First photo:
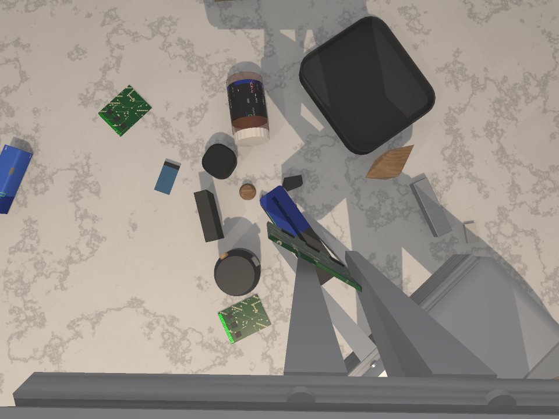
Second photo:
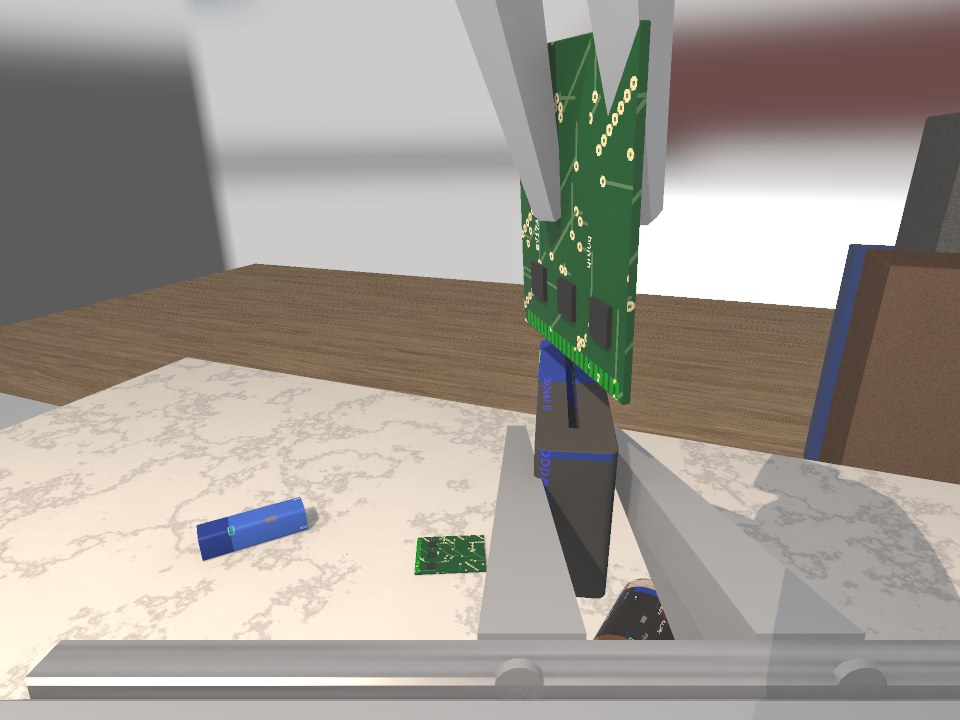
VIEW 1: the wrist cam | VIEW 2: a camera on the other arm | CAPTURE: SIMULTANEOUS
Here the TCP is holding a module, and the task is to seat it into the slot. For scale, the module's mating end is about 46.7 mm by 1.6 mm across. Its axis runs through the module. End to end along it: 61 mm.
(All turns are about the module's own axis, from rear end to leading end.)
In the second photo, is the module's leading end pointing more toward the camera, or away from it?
away
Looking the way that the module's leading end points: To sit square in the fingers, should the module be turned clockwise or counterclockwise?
counterclockwise
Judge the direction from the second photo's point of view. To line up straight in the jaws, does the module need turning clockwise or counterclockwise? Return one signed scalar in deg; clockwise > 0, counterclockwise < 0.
-30
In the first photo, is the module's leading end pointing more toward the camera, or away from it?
away
